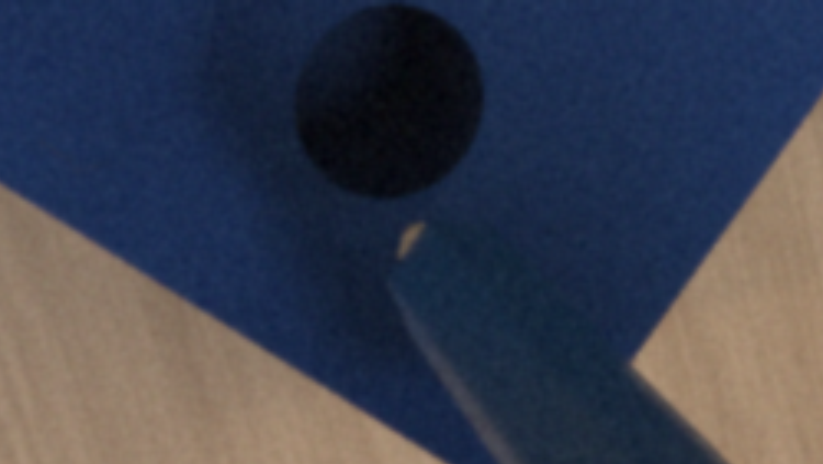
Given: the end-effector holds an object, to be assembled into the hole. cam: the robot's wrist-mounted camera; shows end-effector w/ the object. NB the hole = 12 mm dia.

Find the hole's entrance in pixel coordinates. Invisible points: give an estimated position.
(389, 102)

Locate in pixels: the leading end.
(411, 231)

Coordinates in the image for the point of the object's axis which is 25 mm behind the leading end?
(482, 317)

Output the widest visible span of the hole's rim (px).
199

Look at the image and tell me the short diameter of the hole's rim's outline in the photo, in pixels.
185

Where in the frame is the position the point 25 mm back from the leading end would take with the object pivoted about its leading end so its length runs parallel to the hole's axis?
(481, 317)

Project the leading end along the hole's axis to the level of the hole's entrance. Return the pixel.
(383, 197)

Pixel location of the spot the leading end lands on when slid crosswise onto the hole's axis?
(417, 130)

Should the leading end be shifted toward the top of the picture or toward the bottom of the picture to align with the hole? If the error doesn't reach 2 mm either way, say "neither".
up

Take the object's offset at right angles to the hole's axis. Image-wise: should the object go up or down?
Up

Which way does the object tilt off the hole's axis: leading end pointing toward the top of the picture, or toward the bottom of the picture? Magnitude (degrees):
0°
